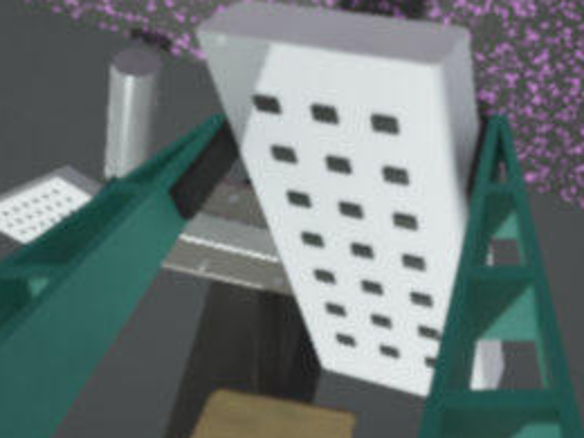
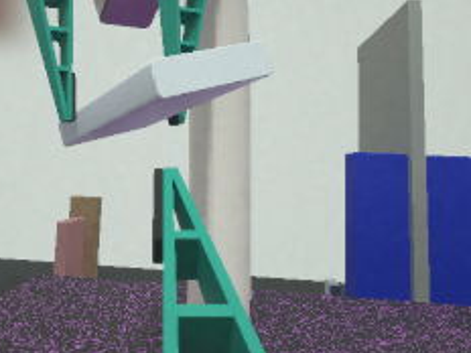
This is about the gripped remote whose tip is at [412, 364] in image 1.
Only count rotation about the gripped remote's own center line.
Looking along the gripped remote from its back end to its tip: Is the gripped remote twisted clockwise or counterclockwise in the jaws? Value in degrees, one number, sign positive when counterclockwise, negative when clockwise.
-14
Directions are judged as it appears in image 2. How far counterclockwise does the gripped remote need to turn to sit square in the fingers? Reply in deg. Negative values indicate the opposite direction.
-14
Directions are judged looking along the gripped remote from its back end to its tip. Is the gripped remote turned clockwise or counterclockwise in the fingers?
clockwise
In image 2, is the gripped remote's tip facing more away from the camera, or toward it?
toward
